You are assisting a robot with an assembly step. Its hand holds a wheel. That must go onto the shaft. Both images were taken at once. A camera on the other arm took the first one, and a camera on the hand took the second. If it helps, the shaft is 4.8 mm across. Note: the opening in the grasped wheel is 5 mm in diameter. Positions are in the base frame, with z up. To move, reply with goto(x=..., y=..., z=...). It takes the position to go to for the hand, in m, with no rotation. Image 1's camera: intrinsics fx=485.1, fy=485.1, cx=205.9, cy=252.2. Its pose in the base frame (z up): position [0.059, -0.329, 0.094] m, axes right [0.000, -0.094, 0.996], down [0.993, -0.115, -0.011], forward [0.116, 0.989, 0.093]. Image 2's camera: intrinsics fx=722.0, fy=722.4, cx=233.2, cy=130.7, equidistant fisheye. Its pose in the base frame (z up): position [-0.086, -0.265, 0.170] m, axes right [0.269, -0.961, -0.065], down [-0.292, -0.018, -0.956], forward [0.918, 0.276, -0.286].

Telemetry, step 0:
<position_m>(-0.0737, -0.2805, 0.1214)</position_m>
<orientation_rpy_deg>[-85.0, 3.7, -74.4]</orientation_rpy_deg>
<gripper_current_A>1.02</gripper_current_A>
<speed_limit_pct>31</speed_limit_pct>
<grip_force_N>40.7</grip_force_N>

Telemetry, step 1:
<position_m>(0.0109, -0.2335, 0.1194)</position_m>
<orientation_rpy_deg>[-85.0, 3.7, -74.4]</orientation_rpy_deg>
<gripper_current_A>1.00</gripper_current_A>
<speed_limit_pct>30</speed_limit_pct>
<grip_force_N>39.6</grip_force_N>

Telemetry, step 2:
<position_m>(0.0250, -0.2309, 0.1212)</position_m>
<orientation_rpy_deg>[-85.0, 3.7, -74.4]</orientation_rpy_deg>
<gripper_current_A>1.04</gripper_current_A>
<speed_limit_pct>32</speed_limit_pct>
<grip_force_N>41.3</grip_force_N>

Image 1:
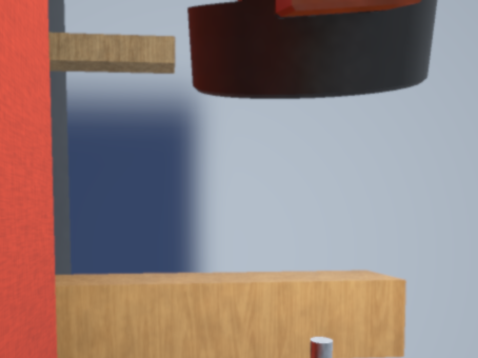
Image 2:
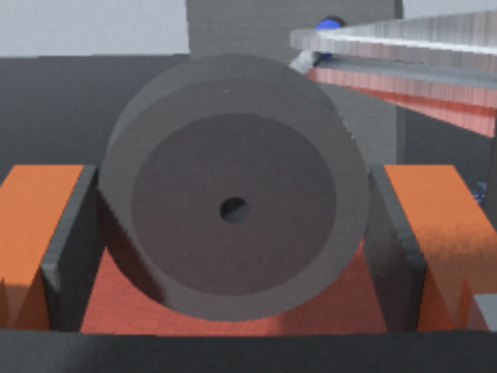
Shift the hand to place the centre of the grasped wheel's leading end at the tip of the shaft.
goto(x=0.0800, y=-0.2310, z=0.1262)
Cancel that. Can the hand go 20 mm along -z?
goto(x=0.0250, y=-0.2309, z=0.1012)
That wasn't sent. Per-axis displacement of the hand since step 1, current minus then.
(0.0141, 0.0026, 0.0018)
